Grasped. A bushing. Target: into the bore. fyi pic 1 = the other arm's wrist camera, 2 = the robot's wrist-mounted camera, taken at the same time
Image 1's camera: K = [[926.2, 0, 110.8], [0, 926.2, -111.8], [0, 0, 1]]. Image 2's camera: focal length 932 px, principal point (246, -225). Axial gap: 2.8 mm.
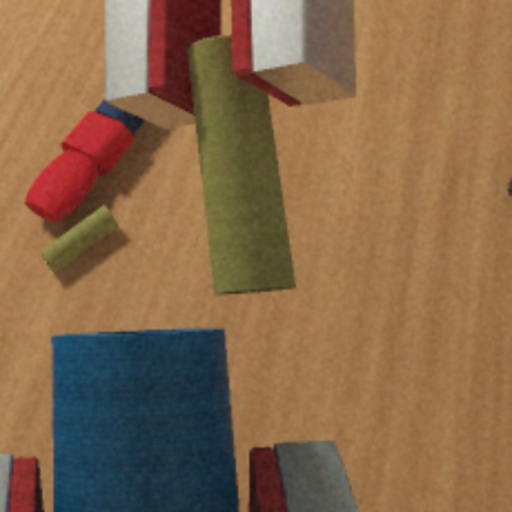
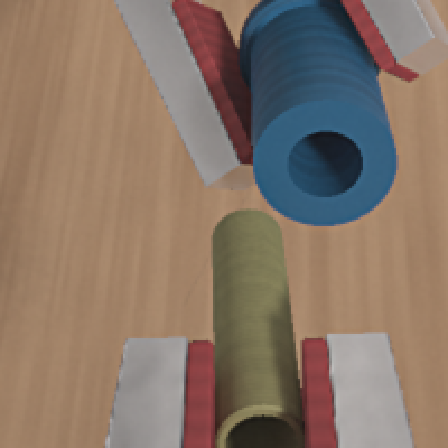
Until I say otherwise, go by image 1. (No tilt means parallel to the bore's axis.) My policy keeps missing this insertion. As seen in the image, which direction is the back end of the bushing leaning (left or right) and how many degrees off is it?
Left, 2 degrees
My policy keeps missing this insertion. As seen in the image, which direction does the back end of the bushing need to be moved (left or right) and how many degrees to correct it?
Right, 2 degrees
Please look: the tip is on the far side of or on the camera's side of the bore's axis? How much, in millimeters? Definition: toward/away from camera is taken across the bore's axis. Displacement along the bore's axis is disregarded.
1.1 mm to the far side
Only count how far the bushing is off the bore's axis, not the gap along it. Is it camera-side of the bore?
No.
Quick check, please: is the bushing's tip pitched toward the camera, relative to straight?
Yes
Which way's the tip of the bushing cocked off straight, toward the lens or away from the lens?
Toward
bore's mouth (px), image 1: (138, 332)
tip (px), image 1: (254, 291)
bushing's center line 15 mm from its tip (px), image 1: (233, 119)
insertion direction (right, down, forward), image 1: [0.04, 0.91, -0.41]
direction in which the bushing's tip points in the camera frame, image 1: [0.07, 0.89, -0.44]
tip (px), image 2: (247, 239)
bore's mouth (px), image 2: (325, 164)
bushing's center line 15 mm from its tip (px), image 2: (255, 365)
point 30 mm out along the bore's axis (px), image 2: (362, 432)
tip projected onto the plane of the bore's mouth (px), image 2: (246, 219)
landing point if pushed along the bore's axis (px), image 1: (258, 326)
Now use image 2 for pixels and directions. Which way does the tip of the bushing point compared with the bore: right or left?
Left
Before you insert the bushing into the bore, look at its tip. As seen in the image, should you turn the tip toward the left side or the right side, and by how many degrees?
The right side, 2 degrees
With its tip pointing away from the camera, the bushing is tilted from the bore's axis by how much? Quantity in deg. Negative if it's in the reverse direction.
-1
